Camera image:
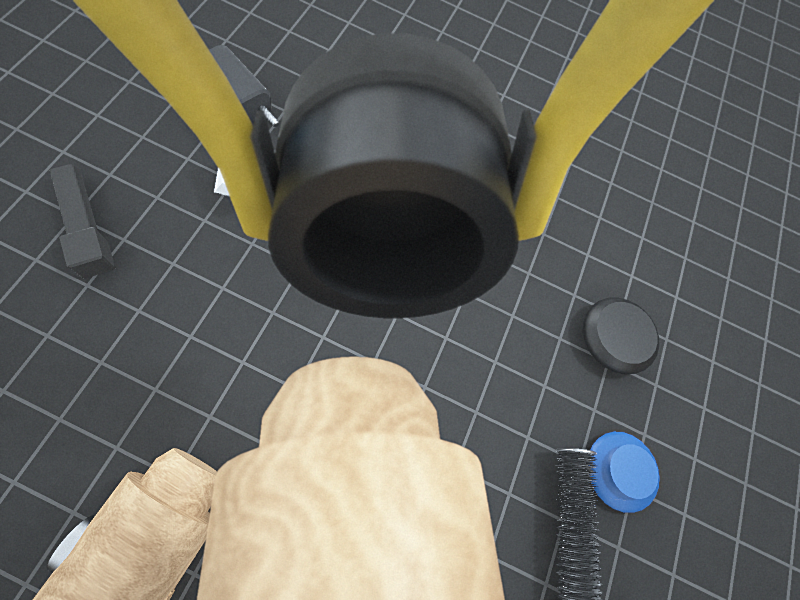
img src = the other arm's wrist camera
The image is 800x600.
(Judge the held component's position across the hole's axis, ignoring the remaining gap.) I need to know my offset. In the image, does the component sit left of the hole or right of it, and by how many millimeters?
Left of it, 7.0 mm
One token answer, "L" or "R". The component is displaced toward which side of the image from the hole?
L
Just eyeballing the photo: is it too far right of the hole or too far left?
It's too far left.
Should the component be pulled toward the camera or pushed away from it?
pulled
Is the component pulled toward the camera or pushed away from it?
pushed
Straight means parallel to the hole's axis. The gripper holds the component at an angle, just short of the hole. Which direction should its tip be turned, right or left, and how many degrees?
Right, 4 degrees
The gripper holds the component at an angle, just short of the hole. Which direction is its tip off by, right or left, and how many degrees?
Left, 4 degrees
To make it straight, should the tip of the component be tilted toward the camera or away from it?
The tip should be tilted 3° toward the camera.
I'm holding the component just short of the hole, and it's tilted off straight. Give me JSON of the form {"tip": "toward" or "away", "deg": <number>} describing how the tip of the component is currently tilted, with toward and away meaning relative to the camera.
{"tip": "away", "deg": 3}
